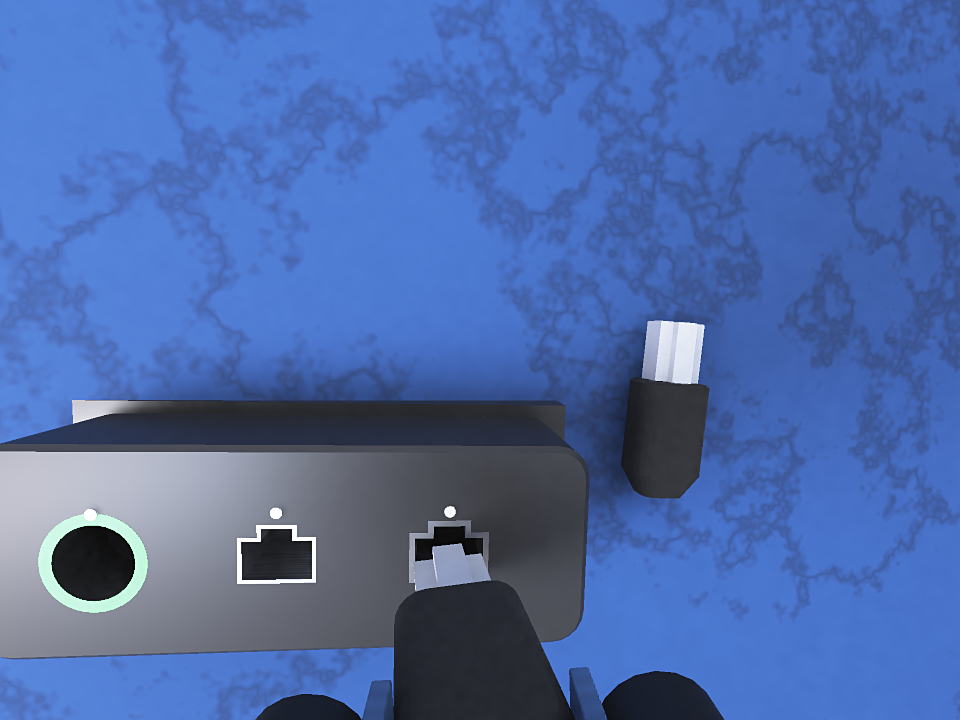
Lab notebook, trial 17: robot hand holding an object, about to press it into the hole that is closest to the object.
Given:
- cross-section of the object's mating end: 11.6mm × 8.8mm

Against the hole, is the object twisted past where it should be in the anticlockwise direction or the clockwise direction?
anticlockwise

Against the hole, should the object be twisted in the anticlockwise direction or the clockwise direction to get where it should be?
clockwise

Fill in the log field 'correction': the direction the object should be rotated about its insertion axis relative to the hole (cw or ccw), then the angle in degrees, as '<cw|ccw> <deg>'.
cw 4

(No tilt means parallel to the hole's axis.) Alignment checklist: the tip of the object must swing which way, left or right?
right

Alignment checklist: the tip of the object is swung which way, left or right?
left

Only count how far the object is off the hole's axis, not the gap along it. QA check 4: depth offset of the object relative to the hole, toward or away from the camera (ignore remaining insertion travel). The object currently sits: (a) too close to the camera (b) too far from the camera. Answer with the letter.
b

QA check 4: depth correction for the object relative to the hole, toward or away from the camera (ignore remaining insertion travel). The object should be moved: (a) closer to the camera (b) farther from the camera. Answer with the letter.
a

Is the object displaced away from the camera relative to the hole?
Yes
